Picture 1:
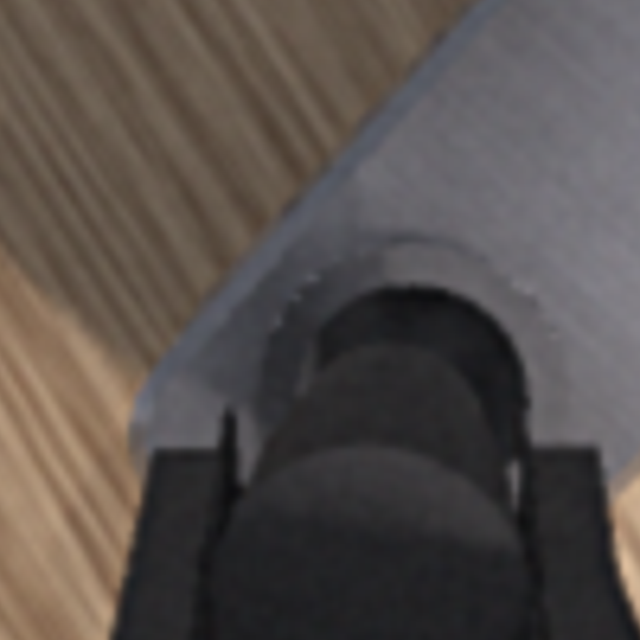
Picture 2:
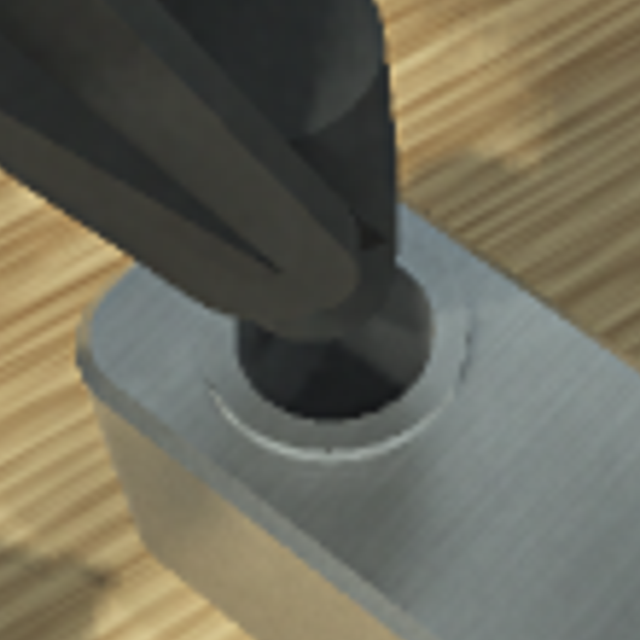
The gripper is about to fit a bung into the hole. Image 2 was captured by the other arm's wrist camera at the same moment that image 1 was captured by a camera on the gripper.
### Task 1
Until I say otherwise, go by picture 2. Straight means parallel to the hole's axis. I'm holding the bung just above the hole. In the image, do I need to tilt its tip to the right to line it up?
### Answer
No
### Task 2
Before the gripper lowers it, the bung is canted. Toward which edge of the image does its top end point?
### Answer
Left
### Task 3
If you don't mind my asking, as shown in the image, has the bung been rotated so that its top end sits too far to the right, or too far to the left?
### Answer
Its top end sits 2° too far to the left.
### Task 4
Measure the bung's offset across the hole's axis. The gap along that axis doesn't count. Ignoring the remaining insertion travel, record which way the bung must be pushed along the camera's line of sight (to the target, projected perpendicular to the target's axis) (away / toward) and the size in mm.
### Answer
Toward, 2.0 mm
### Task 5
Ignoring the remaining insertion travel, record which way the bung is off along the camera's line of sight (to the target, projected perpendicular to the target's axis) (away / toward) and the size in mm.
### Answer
Away, 2.0 mm
